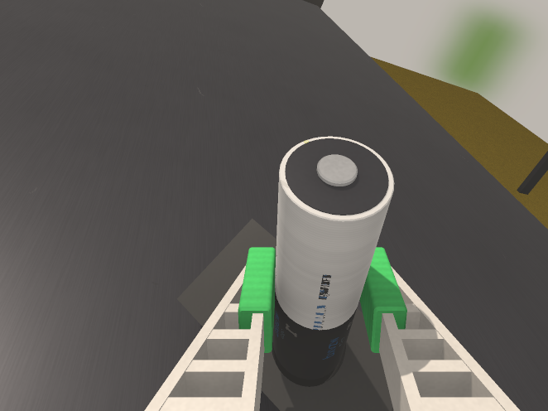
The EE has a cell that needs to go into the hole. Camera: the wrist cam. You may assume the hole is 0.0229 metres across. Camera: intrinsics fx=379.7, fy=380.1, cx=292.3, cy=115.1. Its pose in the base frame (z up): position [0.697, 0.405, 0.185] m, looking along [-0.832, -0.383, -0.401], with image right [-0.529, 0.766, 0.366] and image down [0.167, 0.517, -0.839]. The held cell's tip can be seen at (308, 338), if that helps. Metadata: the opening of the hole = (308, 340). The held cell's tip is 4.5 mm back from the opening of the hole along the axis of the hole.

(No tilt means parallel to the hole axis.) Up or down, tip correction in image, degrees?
Up 15.9°
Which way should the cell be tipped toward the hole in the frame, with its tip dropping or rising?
rising
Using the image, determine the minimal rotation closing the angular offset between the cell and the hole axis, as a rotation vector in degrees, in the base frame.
[-7, 14, 5]
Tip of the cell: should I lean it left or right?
Right.
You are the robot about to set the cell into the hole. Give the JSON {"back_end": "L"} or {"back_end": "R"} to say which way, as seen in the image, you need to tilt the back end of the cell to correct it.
{"back_end": "L"}
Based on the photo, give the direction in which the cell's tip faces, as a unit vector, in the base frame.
[-0.35, 0.14, -0.93]
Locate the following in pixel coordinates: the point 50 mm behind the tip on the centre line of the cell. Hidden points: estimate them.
(325, 237)
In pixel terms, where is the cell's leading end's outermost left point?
(272, 338)
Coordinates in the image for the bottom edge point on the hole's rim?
(309, 386)
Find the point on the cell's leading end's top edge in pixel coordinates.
(306, 303)
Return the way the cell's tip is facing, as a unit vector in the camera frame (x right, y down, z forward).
[-0.05, 0.79, 0.61]
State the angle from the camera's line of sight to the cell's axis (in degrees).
22.5 degrees
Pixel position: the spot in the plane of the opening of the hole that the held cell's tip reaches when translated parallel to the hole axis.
(307, 340)
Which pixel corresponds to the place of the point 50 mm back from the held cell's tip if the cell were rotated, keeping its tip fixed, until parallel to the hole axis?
(317, 306)
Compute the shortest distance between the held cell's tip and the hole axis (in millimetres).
0.2 mm
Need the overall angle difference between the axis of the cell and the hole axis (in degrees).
16.2 degrees
